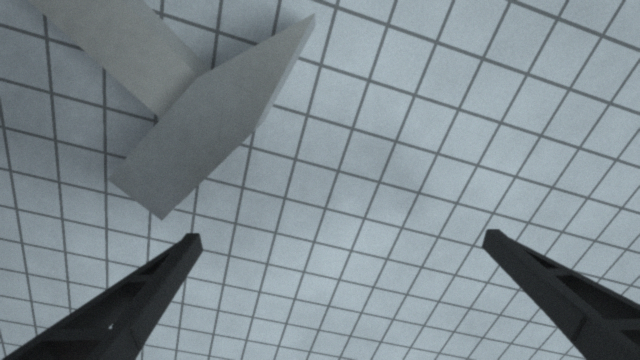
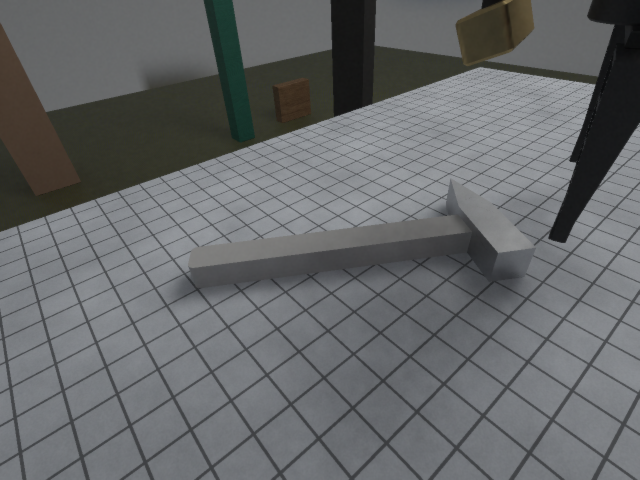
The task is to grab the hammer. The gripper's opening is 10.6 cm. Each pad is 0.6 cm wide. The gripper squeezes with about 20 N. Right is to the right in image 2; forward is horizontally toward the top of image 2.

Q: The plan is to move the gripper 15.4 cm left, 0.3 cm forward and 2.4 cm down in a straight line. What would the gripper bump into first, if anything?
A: The hammer
